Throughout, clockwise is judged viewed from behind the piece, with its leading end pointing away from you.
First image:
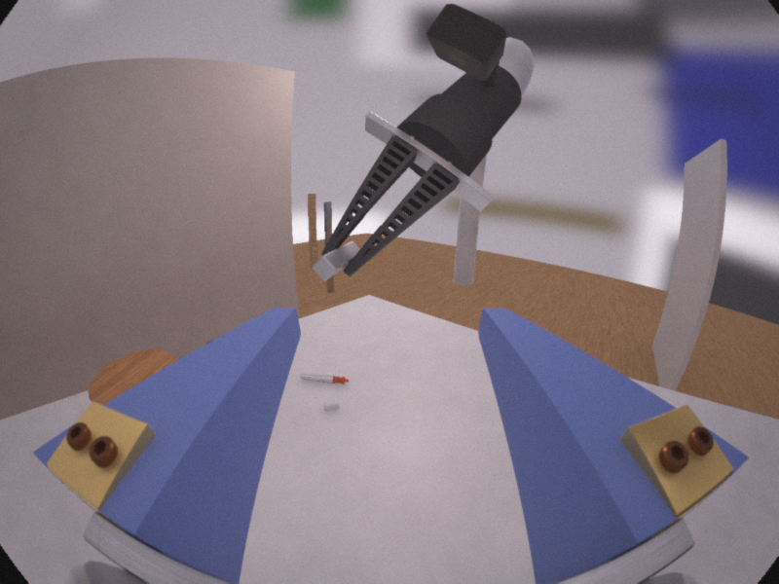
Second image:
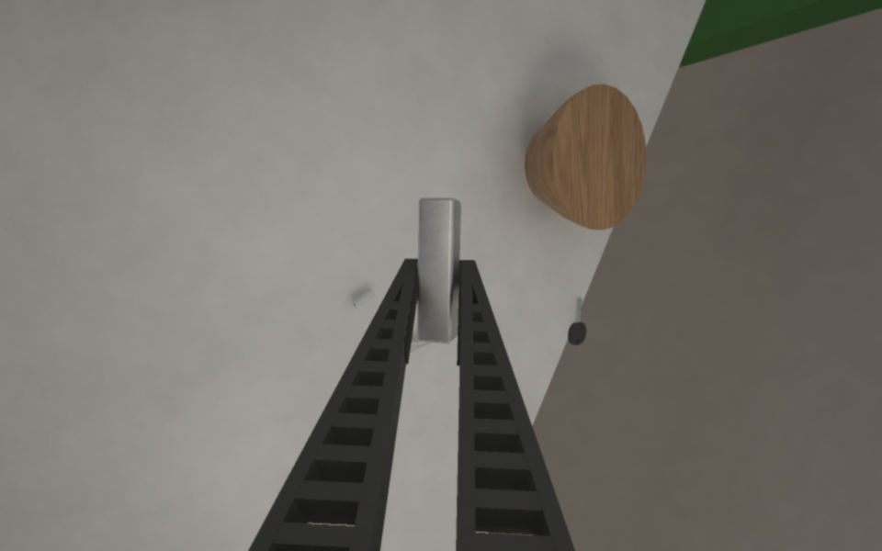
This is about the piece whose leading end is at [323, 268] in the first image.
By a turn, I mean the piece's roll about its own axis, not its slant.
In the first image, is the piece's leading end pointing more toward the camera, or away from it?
toward
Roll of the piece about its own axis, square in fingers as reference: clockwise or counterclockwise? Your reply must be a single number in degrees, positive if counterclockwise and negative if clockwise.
12
